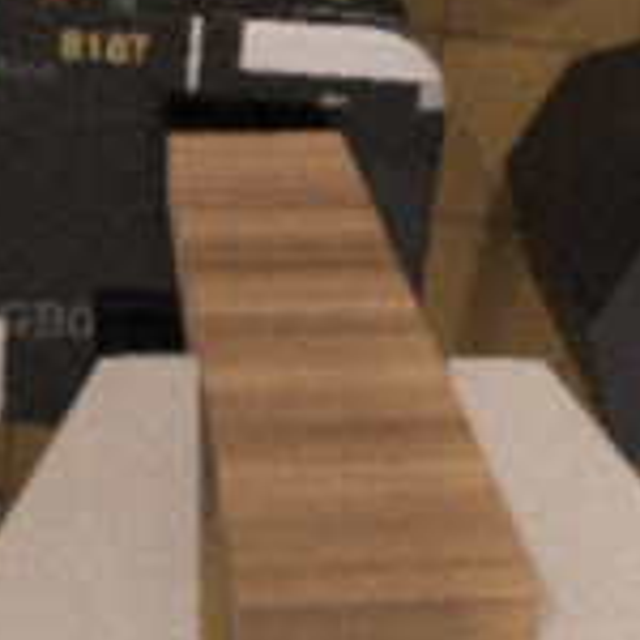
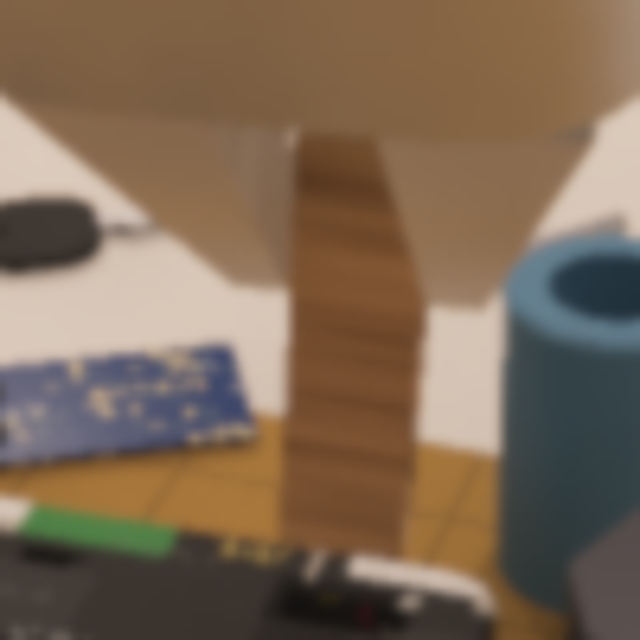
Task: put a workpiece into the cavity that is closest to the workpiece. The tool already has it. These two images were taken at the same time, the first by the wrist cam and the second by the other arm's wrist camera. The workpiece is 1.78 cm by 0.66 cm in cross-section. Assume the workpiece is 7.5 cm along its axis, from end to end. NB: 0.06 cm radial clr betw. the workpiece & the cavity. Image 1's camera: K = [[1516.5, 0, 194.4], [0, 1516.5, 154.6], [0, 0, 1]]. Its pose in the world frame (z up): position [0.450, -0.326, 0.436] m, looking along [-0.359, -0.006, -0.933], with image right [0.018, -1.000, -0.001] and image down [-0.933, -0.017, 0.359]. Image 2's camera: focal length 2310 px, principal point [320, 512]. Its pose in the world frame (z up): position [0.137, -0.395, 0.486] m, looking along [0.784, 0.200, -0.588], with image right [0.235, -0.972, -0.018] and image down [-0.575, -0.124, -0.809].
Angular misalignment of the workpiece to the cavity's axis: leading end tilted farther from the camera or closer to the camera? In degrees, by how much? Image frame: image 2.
Farther, 1 deg
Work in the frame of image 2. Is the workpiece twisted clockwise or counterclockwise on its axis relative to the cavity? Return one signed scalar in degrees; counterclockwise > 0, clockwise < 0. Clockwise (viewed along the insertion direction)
+4
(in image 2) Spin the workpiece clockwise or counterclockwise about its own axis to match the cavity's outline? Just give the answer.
Clockwise
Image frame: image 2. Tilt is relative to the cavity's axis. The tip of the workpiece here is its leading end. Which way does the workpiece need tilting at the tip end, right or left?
Right
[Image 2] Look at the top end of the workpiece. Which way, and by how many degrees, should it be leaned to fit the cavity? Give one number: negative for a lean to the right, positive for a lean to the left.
+4°
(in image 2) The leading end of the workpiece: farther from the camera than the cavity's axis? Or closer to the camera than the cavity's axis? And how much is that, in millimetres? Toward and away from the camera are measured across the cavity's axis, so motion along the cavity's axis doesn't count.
Farther, 1 mm
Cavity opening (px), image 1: [248, 136]
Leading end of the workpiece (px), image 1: [253, 162]
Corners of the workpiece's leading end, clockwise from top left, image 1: [167, 134], [339, 131], [336, 189], [167, 193]
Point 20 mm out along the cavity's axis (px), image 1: [255, 206]
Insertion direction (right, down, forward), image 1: [0.00, -0.36, 0.93]
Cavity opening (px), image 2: [342, 606]
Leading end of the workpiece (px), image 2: [343, 541]
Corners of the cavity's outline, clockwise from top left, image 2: [287, 580], [412, 601], [398, 634], [271, 612]
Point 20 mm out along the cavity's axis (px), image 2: [340, 494]
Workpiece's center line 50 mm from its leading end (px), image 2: [364, 236]
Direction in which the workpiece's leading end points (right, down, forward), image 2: [-0.05, 0.79, 0.61]
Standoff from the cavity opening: 11 mm
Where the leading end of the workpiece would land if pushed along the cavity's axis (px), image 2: [344, 601]
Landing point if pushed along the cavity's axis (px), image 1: [249, 126]
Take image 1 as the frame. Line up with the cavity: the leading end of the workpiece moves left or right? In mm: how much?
0 mm
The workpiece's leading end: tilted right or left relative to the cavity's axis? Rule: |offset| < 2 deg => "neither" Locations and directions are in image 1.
Left
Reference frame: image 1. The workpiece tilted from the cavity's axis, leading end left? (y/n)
Yes
